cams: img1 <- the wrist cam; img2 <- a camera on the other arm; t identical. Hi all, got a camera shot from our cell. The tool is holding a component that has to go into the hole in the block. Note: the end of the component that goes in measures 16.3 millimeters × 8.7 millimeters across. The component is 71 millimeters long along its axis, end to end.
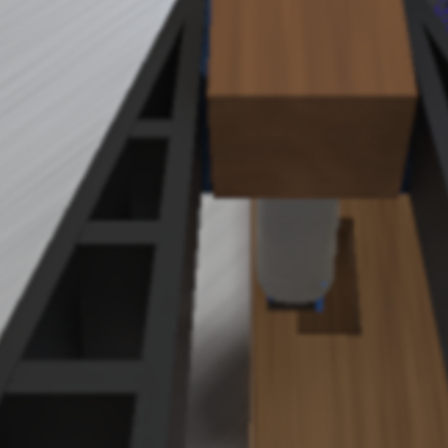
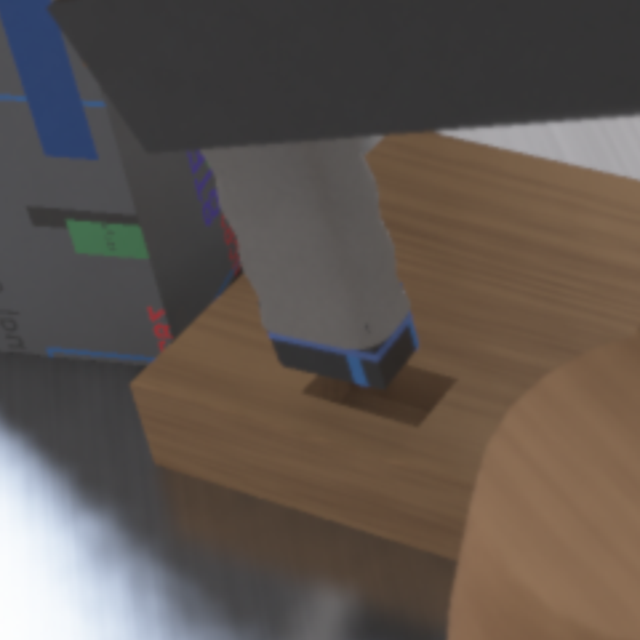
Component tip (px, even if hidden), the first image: (292, 259)
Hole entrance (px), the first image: (326, 273)
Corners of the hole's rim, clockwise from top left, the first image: (293, 215), (353, 217), (362, 335), (297, 334)
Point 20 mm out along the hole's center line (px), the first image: (339, 227)
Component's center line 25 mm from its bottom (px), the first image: (296, 182)
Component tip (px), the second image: (350, 358)
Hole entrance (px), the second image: (379, 385)
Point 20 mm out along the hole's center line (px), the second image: (357, 266)
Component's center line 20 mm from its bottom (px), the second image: (310, 232)
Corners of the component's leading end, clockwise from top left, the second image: (317, 328), (417, 349), (384, 390), (284, 367)
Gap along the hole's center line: 10.4 mm
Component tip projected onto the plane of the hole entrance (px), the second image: (362, 419)
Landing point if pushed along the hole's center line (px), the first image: (287, 281)

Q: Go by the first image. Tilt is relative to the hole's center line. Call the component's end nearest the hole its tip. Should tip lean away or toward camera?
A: away

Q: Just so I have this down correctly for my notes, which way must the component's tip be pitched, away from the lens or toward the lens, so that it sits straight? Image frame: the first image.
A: Away

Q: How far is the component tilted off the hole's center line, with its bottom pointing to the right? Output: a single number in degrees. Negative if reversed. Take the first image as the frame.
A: 4

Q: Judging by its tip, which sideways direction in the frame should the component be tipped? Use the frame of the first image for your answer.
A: Left

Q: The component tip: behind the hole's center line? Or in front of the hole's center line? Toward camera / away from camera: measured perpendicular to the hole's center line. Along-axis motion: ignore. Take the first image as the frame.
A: In front

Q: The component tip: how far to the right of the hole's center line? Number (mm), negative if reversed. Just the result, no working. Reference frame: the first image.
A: -6.1

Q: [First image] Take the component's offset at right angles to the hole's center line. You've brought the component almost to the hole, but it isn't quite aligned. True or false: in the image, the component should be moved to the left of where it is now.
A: False

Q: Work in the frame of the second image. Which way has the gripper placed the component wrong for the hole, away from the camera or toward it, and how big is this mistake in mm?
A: Toward the camera, 6.4 mm.

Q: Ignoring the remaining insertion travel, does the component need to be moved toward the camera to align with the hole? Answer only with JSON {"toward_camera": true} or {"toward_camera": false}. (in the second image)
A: {"toward_camera": false}
